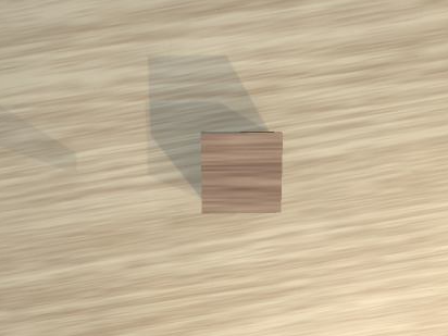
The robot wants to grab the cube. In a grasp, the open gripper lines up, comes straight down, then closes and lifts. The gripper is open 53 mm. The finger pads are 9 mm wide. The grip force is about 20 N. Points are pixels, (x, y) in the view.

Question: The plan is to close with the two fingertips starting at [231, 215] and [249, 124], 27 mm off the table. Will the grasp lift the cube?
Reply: Yes.
